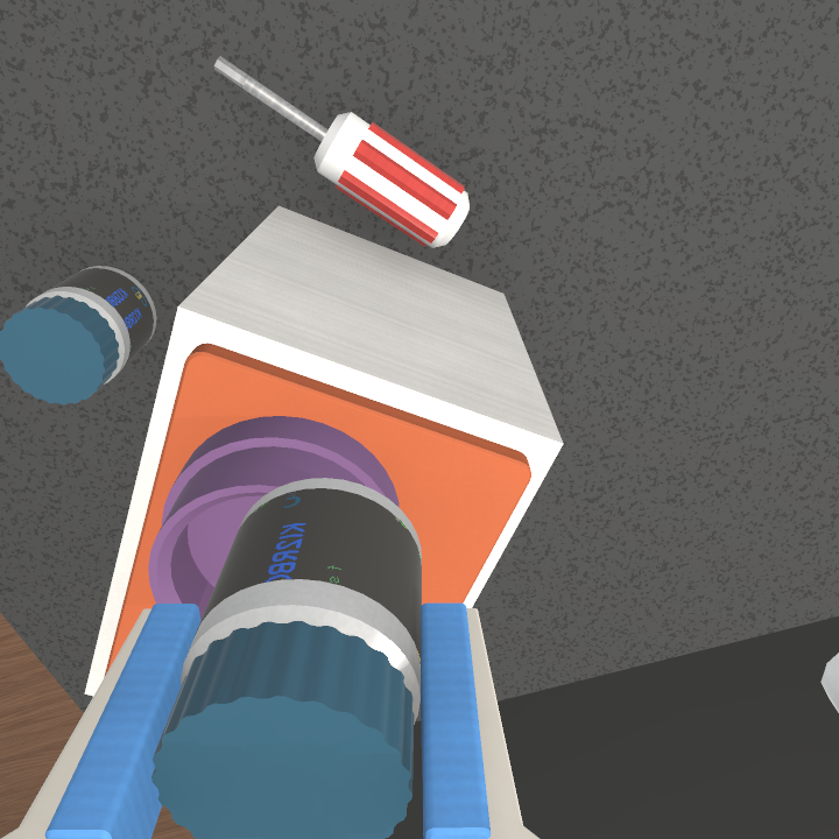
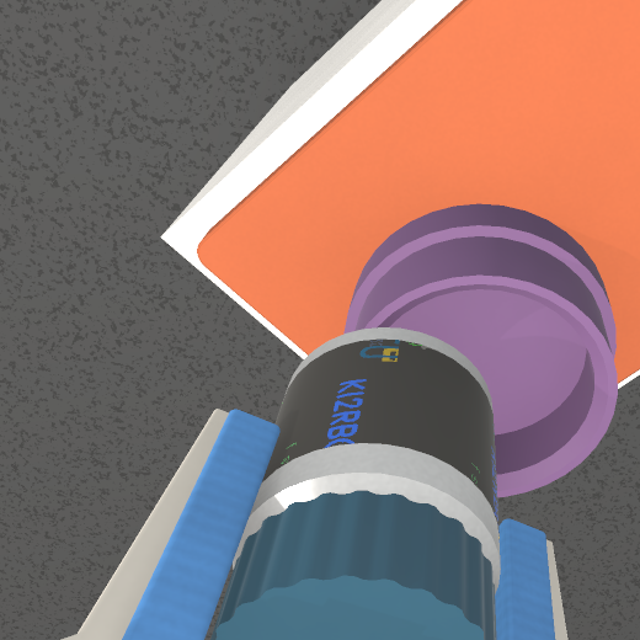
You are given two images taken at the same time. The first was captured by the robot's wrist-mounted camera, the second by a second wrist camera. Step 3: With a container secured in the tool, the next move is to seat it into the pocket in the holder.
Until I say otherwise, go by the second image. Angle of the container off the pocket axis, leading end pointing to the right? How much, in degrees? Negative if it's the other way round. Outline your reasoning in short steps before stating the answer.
Leading end at [390, 407]
30 mm back along its center line: [371, 550]
If it were straight, that would be at [367, 548]
The difference has a component of 3.1 px to the right
At about 7.64 px/mm, that's 3.1 / 7.64 = 0.4 mm
Its tail end leans asin(0.4 / 30) = 1° that way, so its leading end points to the left
So: -1
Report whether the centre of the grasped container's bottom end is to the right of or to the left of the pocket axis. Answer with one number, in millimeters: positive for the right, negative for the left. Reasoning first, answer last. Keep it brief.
Leading end at [390, 407], pocket at [480, 396]
Gap along the axis ≈ 0.4 mm
Pushed straight in, it lands at [391, 405]
Its miss has a component of 88.9 px to the left
Scale that way ≈ 6.03 px/mm
Offset = 88.9 / 6.03 = 14.7 mm
So: -14.7
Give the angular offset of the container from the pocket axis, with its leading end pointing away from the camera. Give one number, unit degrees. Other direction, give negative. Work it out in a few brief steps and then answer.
Leading end at [390, 407]
30 mm back along its center line: [371, 550]
If it were straight, that would be at [367, 548]
The difference has a component of 1.4 px further from the camera
At about 5.44 px/mm, that's 1.4 / 5.44 = 0.3 mm
Its tail end leans asin(0.3 / 30) = 1° that way, so its leading end points nearer to the camera
So: -1
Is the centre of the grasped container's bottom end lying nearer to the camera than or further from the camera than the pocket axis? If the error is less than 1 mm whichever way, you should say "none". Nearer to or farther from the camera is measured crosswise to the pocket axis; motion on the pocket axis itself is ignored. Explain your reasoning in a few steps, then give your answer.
The second image: leading end at [390, 407], pocket at [480, 396]
The first image: leading end at [330, 550], pocket at [268, 585]
Let g be the gap along the axis, d the offset away from the second image's camera, and s the offset to the right in the second image
s ≈ -14.7 mm
In the second image it looks 1.7 mm out along the axis: 0.6 g + 0.8 d + 0.08 s = 1.7
In the first image it looks -8.7 mm out along the axis: 0.67 g - 0.57 d + 0.48 s = -8.7
Solving: g = 0.4 mm, d = 3.3 mm
So: Further
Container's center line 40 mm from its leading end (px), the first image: [293, 735]
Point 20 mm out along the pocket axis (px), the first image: [246, 665]
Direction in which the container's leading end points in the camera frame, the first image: [0.01, -0.46, 0.89]
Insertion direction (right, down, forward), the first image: [0.00, -0.46, 0.89]
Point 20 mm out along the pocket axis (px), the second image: [481, 481]
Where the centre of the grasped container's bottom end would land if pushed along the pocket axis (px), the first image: [330, 549]
